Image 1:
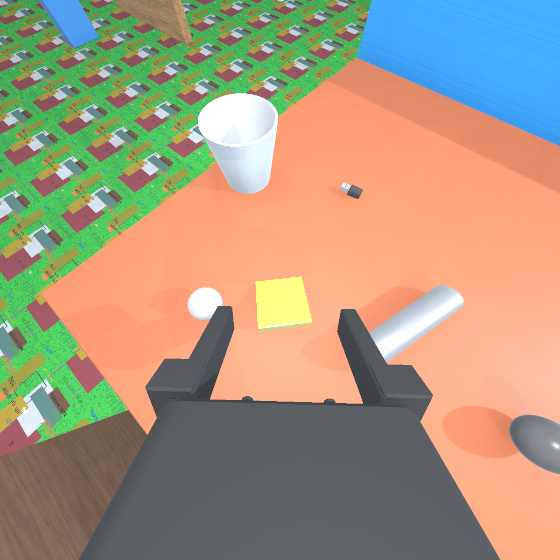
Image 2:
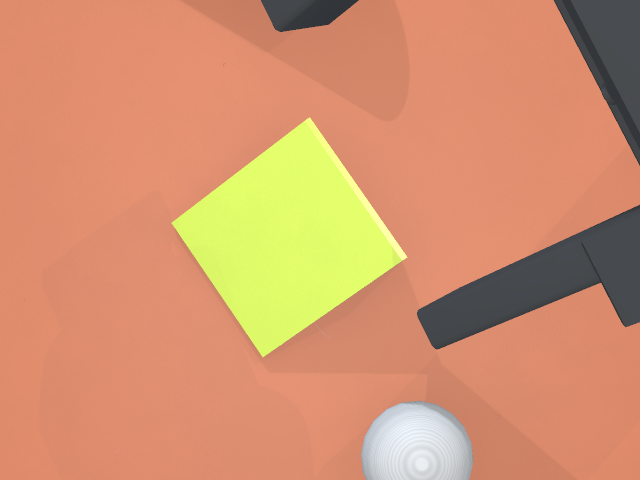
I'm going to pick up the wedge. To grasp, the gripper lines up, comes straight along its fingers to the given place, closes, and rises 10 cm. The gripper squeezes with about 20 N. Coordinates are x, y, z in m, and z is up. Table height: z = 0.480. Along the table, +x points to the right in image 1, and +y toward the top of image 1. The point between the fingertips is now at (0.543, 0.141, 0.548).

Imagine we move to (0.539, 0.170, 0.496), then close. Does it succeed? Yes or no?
Yes

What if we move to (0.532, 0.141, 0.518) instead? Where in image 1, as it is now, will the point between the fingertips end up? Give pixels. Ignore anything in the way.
(272, 324)

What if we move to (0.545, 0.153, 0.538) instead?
(287, 308)

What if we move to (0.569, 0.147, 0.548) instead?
(317, 311)

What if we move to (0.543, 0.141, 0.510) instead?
(284, 325)

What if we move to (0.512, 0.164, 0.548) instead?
(248, 291)

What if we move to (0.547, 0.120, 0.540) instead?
(289, 347)

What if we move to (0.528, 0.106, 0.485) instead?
(269, 364)
